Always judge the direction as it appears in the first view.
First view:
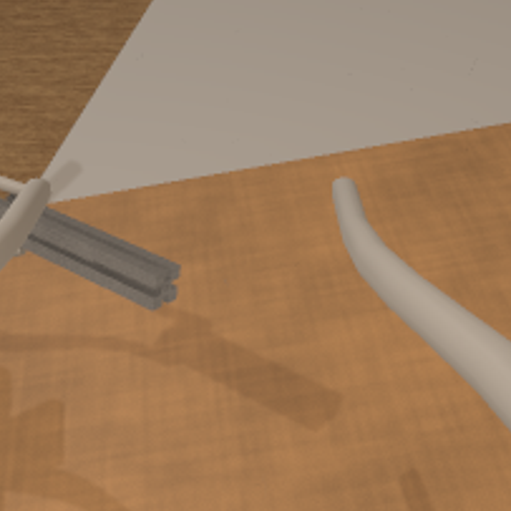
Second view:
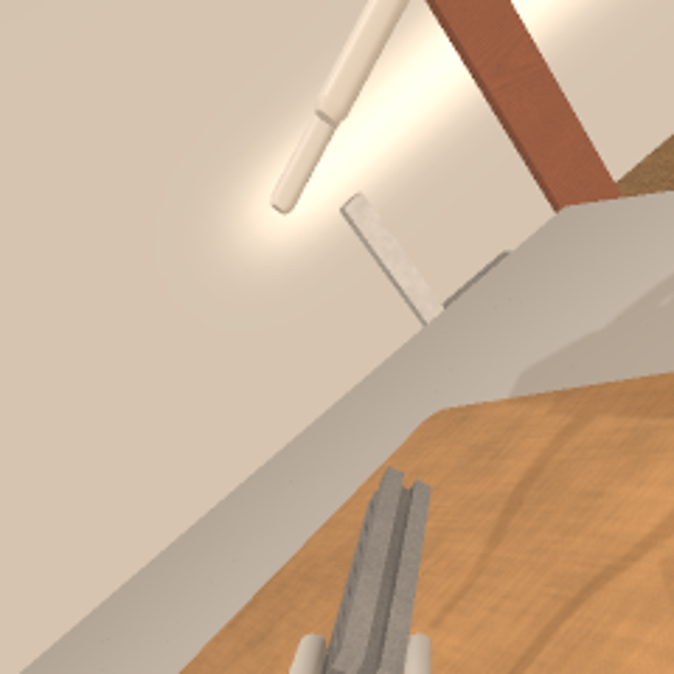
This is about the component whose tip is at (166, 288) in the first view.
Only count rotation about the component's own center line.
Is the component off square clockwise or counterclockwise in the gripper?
Counterclockwise
